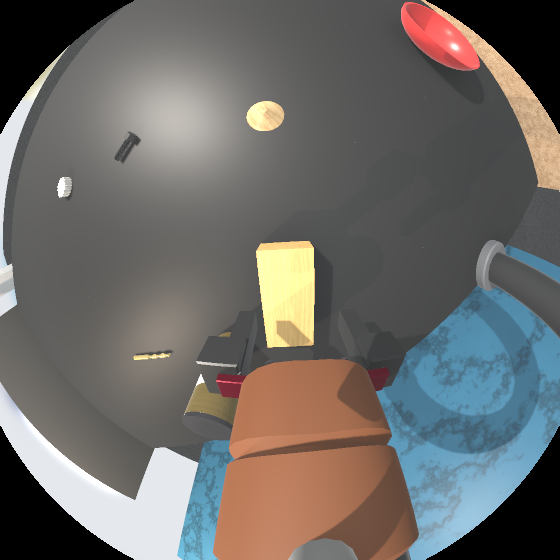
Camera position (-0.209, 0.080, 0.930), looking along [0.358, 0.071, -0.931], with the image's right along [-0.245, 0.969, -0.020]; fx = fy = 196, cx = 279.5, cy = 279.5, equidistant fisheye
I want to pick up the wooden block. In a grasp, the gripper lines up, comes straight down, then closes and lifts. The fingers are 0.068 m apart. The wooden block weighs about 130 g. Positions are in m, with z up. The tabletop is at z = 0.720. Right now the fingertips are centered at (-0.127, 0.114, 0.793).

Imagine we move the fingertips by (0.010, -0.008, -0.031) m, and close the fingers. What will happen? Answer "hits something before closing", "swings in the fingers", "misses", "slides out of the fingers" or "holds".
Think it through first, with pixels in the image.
Open fingertips: (250, 308) and (319, 307)
Their height above the table: 0.043 m
Way in: clear.
Between the pads: nothing. They close 0.006 m short of it.
Answer: misses

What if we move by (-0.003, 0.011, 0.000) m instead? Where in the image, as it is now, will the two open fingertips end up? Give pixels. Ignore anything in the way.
(270, 318) and (350, 316)

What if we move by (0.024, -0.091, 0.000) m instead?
(161, 314) and (226, 317)

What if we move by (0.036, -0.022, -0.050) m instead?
(238, 316) and (297, 316)

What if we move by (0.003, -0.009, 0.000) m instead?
(245, 319) and (326, 318)
